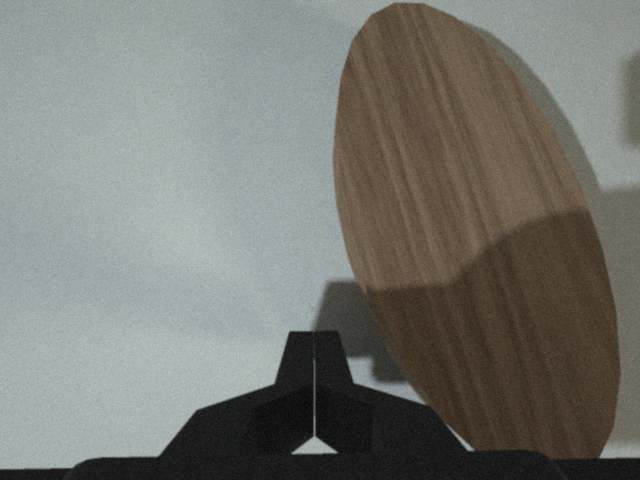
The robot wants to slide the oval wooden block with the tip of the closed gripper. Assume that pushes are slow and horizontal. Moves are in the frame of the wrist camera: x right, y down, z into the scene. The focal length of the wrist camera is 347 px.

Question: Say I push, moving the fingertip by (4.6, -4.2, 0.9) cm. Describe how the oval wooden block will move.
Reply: It slides along with almost no turn.

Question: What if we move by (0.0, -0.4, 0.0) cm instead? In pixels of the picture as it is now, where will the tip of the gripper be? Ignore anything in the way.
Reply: (313, 340)

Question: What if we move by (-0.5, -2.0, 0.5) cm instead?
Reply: (299, 290)
